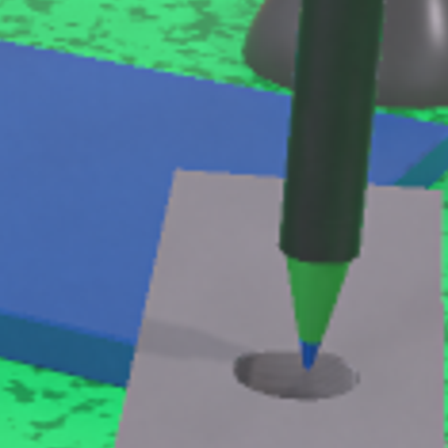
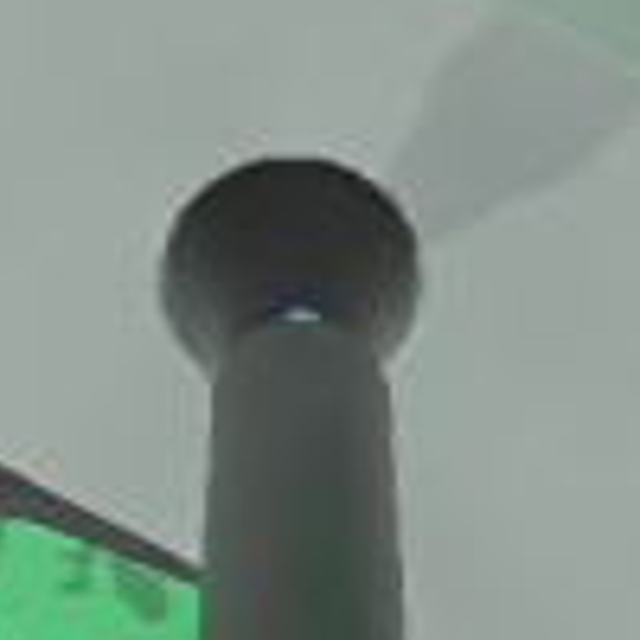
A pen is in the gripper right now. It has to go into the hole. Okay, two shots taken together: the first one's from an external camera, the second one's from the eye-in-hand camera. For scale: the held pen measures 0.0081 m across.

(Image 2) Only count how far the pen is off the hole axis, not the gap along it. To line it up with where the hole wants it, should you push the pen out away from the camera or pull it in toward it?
Pull in

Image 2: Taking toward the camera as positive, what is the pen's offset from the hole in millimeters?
-2 mm

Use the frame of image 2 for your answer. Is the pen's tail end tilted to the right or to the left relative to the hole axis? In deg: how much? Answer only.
0°
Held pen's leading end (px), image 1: x=307, y=367
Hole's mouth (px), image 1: x=295, y=372
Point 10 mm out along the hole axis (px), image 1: x=304, y=283
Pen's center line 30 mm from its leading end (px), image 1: x=334, y=91
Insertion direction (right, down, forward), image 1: [-0.02, 0.90, 0.44]
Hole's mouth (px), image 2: x=291, y=283
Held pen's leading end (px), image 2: x=301, y=315
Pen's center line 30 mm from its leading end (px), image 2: x=301, y=538
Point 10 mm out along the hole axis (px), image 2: x=291, y=348
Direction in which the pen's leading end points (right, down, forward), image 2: [0.01, -0.33, 0.94]
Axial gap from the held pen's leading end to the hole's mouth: 0 mm
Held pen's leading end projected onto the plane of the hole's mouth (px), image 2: x=301, y=314
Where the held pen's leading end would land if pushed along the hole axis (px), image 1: x=307, y=369
